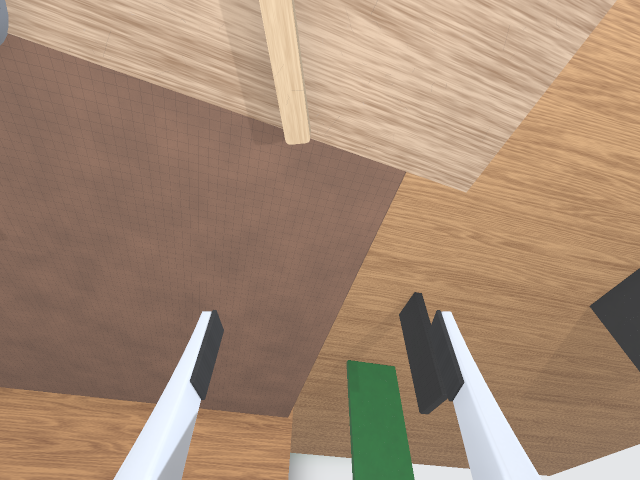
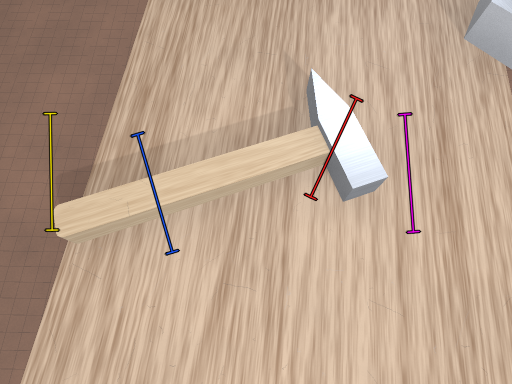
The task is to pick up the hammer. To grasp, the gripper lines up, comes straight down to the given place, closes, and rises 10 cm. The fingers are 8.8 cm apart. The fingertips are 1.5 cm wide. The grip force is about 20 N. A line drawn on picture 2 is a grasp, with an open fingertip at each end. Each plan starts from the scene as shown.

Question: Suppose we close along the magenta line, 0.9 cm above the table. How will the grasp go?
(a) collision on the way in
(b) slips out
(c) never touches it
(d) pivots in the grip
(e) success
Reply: c

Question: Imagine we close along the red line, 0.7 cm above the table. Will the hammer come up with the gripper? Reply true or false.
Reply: true
